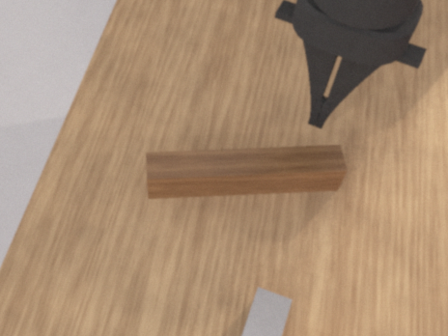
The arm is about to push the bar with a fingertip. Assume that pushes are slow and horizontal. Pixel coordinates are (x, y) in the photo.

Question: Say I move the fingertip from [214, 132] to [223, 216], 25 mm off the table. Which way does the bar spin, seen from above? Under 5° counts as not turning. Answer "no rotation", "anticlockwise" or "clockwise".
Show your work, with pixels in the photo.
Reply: In the photo, it goes mostly down.
The center of mass is at [243, 172]. Projected to the push's height, it's at [245, 165].
The push's line passes left of the center of mass.
Pushing down, left of the center of mass, turns it counterclockwise.
Answer: anticlockwise
